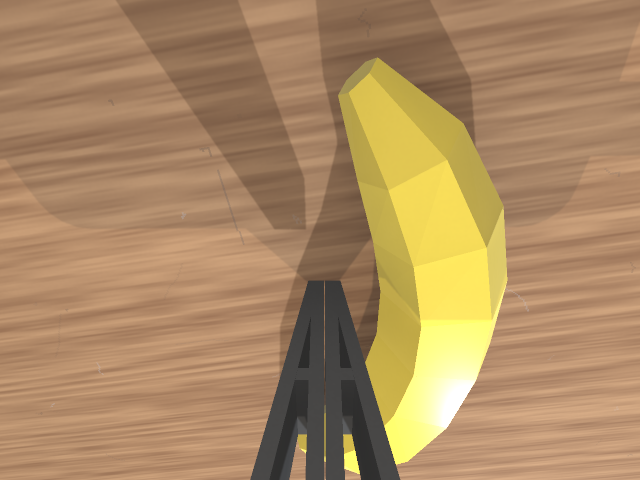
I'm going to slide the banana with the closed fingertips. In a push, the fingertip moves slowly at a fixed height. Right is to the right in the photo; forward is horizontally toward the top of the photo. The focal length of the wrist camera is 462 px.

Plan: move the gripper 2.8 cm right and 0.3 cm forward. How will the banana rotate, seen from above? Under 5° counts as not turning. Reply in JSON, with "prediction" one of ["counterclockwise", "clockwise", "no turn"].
{"prediction": "clockwise"}
